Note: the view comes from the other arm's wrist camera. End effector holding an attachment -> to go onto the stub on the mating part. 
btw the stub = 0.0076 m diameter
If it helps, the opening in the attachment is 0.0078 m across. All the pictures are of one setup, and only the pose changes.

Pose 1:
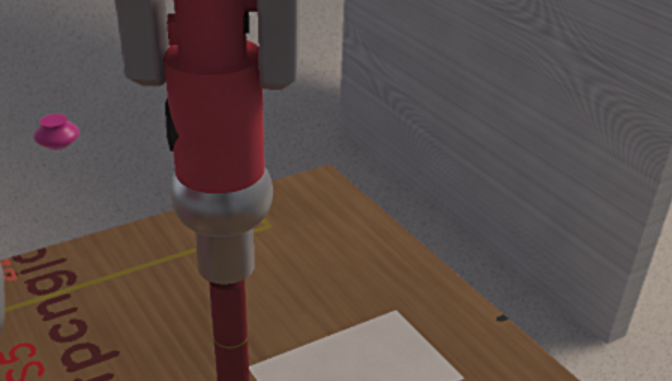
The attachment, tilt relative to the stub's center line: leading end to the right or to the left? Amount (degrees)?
Left, 0.1 deg
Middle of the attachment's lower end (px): (226, 267)
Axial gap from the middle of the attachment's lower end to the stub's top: 3.0 mm

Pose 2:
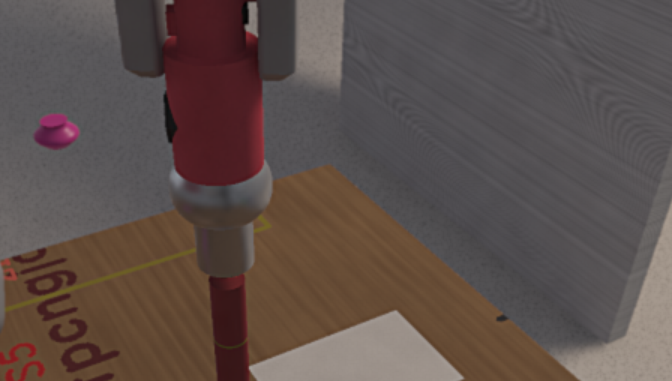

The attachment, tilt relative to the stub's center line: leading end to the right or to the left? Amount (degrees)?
0.0 deg
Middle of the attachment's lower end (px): (225, 261)
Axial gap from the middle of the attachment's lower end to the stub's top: 4.6 mm

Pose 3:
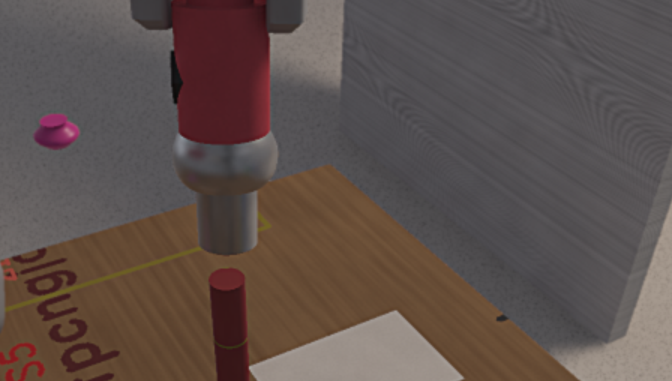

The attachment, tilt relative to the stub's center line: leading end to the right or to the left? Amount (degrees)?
Left, 1.6 deg
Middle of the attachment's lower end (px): (227, 242)
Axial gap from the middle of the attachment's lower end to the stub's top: 10.8 mm

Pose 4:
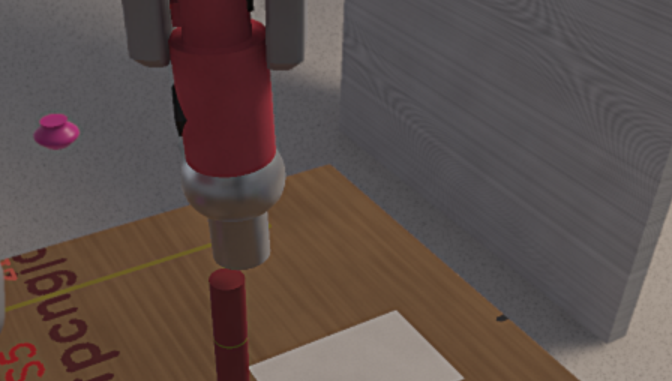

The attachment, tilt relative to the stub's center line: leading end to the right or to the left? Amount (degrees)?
Right, 2.8 deg
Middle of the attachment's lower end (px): (241, 253)
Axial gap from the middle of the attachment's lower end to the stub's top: 6.7 mm

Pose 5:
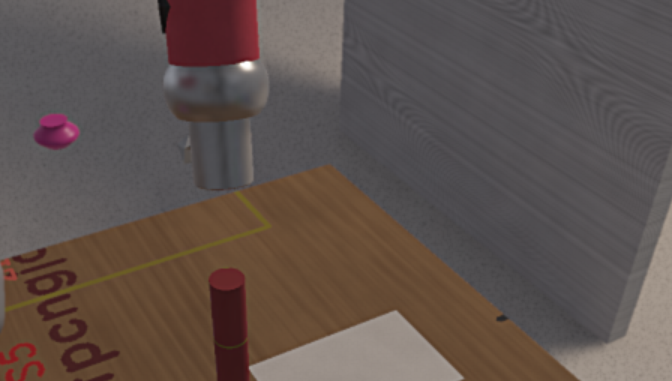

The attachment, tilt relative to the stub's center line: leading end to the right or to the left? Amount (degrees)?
Right, 0.9 deg
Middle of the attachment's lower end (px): (223, 182)
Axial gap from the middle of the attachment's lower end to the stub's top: 21.5 mm

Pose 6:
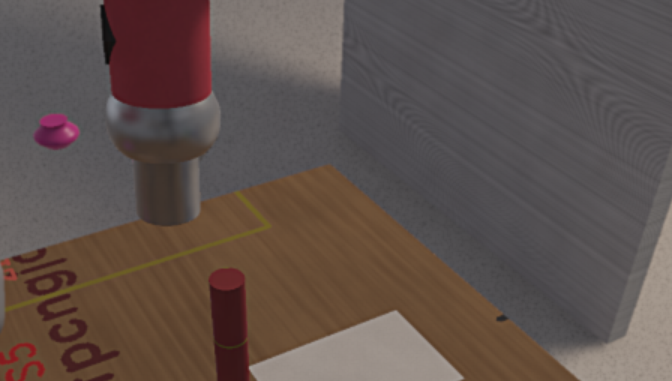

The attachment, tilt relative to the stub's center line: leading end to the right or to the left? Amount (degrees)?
Left, 2.7 deg
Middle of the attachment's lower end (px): (168, 211)
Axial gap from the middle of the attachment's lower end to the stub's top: 21.7 mm

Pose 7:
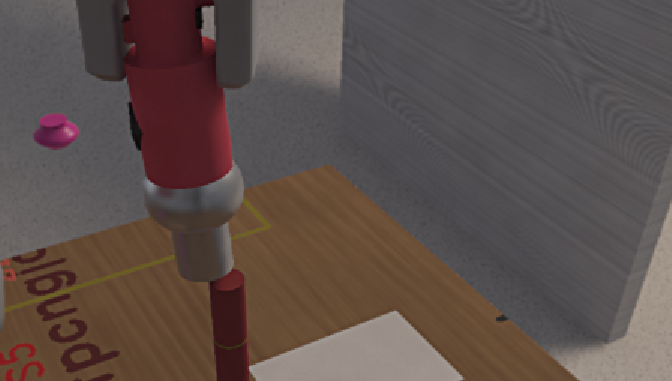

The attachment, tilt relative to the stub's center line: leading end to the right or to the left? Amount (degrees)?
Right, 3.8 deg
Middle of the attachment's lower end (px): (206, 266)
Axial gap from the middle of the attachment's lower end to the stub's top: 2.1 mm
